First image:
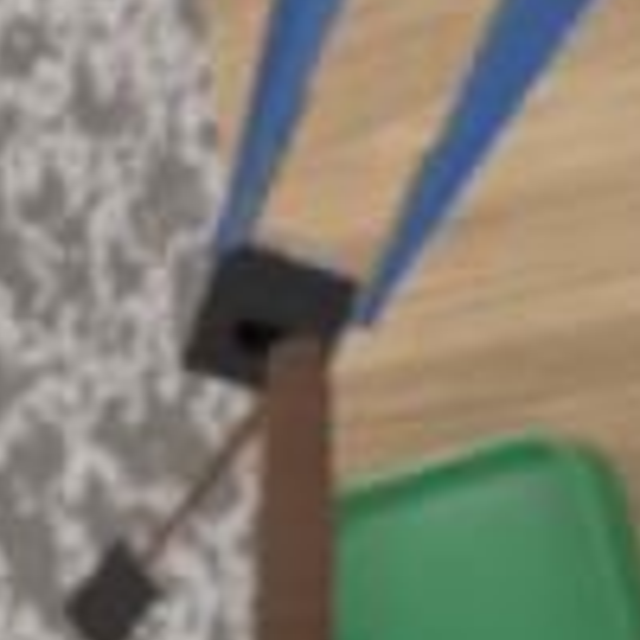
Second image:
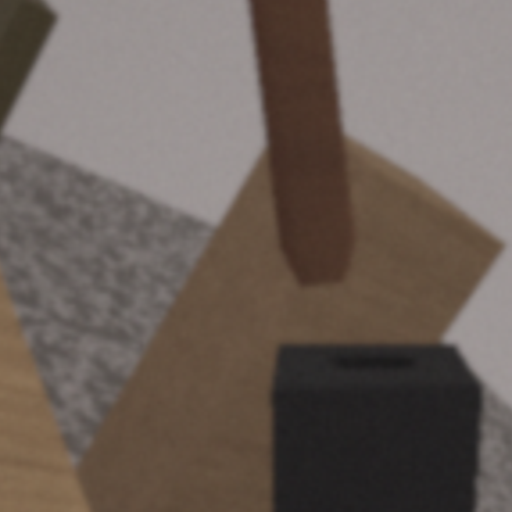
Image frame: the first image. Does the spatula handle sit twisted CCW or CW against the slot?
It sits twisted 24° CCW.

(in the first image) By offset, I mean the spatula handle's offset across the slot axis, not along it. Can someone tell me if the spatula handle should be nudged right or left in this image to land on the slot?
It should be nudged left.

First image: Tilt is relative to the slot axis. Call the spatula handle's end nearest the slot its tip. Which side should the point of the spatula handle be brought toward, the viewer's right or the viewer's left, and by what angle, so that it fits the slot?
The viewer's right, 4°

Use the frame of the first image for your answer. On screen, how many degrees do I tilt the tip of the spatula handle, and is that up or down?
9°, down

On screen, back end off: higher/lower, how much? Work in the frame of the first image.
Lower, 9°

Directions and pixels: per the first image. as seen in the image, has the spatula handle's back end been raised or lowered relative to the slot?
it's been lowered.
